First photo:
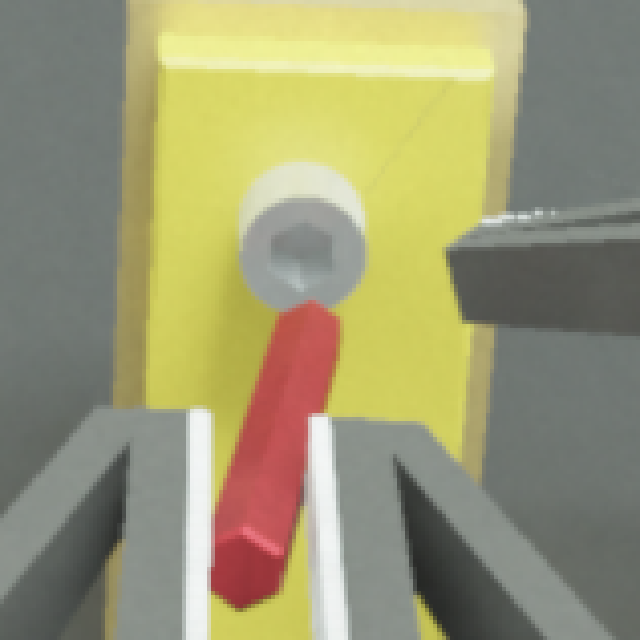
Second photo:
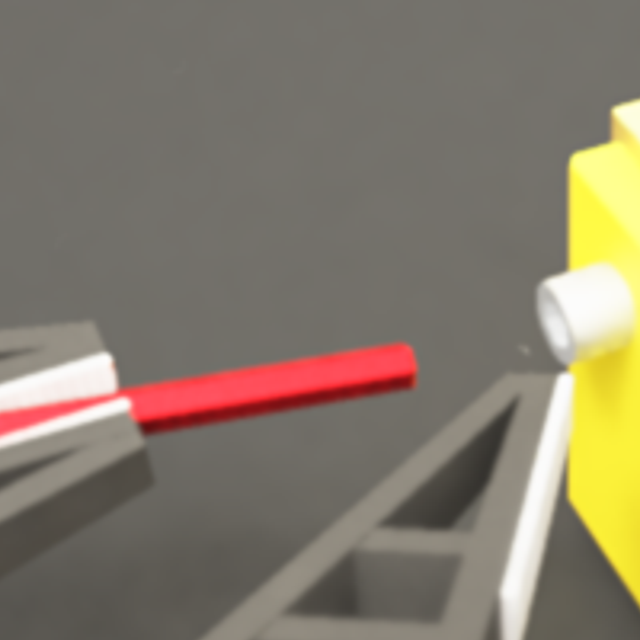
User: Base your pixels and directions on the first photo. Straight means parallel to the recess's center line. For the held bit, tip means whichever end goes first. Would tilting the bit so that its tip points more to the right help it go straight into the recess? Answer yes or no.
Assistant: no
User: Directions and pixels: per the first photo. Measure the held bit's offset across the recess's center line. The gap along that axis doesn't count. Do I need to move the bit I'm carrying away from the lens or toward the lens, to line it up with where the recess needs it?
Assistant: I need to move it away from the lens.
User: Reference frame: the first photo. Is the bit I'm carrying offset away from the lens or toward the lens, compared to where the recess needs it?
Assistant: It's offset toward the lens.
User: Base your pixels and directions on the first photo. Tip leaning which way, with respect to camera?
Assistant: Away from the camera.
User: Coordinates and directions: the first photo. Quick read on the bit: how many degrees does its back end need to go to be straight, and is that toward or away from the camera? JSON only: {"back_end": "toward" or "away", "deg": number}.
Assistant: {"back_end": "away", "deg": 6}
